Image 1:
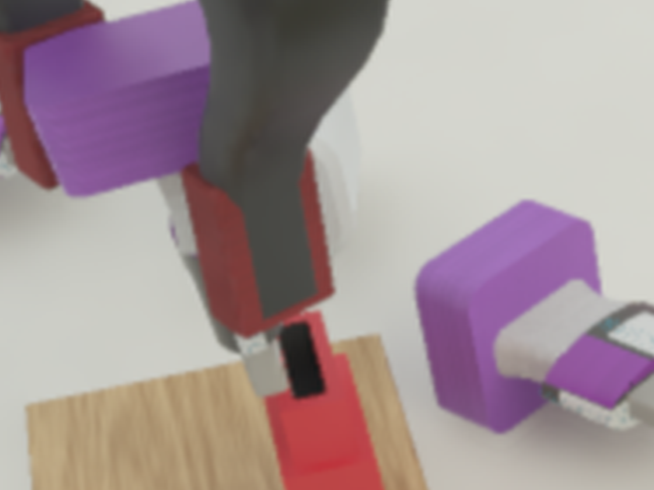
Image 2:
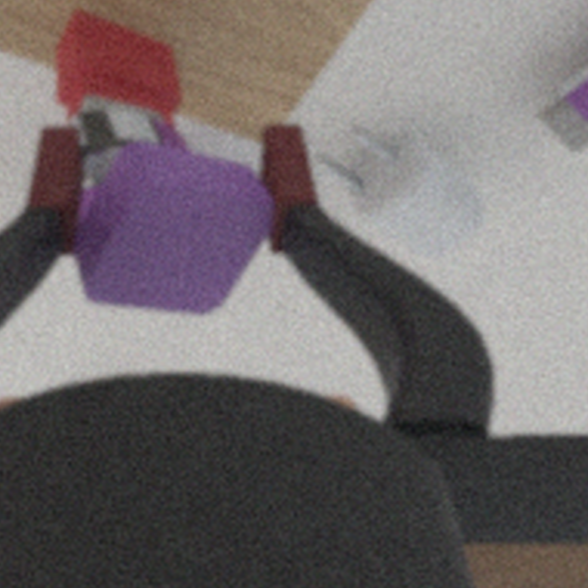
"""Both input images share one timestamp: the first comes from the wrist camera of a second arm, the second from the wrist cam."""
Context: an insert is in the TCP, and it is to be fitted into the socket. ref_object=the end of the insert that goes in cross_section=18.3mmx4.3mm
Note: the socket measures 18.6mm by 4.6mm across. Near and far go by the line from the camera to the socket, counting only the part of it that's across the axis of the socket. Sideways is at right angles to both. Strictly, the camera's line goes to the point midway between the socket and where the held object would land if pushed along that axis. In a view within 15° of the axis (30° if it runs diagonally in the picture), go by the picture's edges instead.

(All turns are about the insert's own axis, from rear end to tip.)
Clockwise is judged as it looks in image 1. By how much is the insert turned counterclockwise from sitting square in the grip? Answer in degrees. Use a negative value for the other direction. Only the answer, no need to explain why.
-27
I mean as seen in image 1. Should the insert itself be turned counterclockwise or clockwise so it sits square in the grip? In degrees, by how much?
Counterclockwise, 27°
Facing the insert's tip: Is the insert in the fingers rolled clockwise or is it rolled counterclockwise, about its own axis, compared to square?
Counterclockwise
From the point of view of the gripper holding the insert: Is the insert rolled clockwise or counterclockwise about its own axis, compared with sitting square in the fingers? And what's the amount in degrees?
Clockwise, 27°
